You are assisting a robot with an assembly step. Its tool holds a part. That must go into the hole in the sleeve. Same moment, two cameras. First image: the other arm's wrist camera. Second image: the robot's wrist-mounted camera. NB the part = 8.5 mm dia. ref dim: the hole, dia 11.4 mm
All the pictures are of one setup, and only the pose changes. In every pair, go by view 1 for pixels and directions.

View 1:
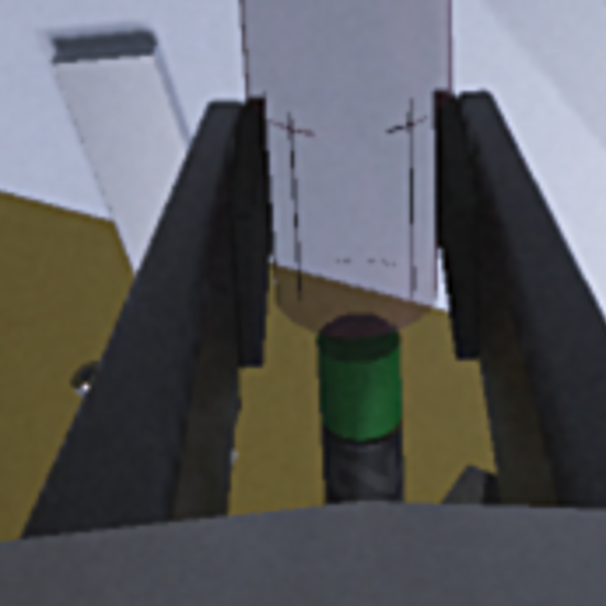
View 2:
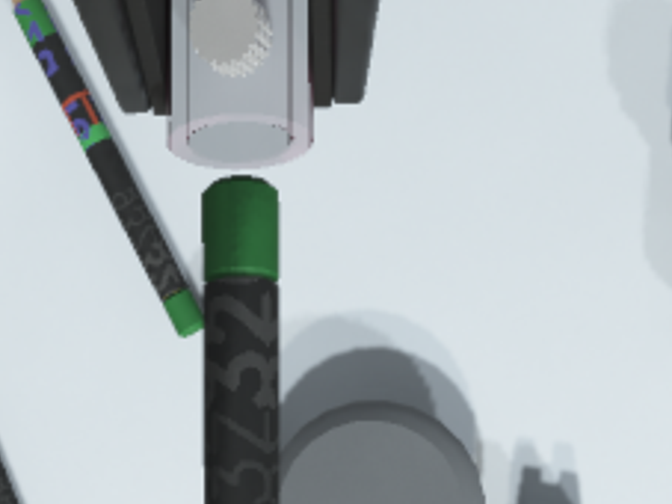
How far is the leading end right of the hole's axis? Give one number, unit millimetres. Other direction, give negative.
0.0

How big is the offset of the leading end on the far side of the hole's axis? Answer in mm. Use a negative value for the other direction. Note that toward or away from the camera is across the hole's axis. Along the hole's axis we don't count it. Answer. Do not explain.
0.0

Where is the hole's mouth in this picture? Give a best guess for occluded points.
(356, 291)

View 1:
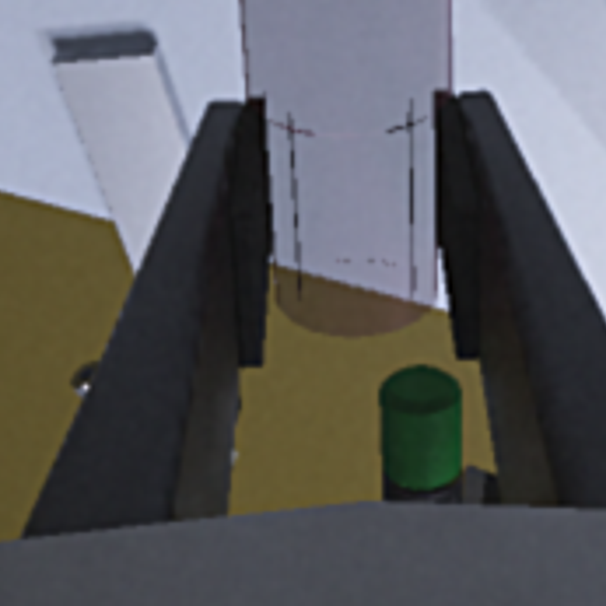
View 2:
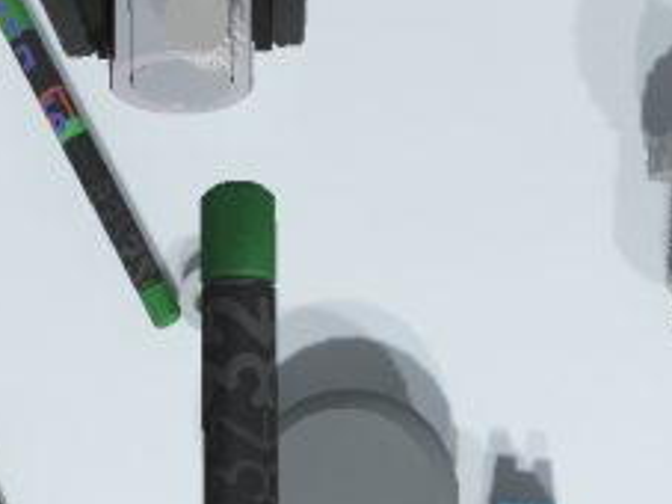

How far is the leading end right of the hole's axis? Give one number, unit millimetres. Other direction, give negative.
+6.1

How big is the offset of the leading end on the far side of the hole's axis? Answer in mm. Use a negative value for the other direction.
+1.0

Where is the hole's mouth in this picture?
(356, 291)
